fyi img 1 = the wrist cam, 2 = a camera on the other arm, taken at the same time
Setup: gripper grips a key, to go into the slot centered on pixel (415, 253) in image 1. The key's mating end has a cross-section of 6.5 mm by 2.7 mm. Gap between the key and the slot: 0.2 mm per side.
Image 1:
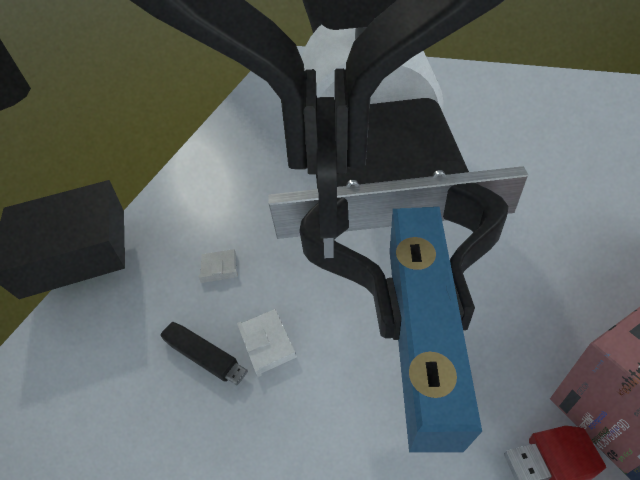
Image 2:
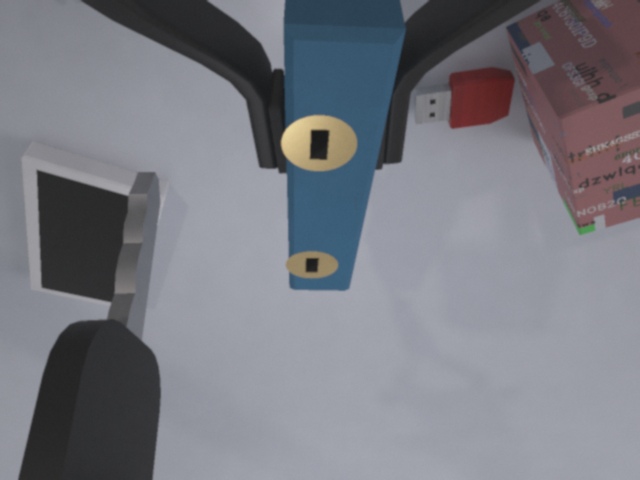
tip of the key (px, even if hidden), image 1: (328, 253)
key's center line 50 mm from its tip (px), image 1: (326, 139)
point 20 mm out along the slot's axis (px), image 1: (422, 213)
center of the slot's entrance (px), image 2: (319, 144)
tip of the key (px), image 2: (148, 175)
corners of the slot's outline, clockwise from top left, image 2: (310, 129), (329, 129), (327, 159), (309, 159)
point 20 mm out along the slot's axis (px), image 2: (319, 246)
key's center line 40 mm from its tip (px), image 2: (105, 451)
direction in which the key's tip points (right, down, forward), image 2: [-0.06, -0.88, 0.48]
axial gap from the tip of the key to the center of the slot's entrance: 5 mm
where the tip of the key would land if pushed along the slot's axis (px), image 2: (155, 151)
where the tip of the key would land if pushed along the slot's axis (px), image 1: (329, 263)

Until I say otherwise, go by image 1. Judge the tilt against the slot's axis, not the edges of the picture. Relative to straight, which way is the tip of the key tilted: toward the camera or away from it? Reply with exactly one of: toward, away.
away

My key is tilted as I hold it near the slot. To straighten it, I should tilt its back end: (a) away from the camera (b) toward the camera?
a

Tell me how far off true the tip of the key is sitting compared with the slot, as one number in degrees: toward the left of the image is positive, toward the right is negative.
4°

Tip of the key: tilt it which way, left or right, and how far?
4° to the right

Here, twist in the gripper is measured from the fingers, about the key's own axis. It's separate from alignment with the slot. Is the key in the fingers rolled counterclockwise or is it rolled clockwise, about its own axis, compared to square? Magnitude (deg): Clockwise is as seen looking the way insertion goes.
0°

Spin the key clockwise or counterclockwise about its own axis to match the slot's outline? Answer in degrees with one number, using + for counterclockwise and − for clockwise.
-1

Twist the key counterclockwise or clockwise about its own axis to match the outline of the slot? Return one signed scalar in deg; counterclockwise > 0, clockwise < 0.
-1

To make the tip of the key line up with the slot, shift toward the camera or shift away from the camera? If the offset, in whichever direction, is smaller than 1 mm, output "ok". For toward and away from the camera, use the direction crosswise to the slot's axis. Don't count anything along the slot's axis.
away

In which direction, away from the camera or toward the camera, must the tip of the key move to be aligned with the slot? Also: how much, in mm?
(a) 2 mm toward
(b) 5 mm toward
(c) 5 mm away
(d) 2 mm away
c

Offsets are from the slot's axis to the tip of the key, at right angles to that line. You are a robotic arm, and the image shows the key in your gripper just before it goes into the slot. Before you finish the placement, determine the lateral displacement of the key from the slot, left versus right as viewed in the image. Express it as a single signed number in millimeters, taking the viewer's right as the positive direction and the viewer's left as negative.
-27 mm

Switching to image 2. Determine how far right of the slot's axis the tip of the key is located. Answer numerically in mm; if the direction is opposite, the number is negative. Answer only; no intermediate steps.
-26

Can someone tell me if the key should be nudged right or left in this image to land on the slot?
It should be nudged right.

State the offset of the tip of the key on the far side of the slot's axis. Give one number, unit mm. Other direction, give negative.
+8

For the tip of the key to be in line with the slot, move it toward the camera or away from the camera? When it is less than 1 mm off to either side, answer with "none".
toward
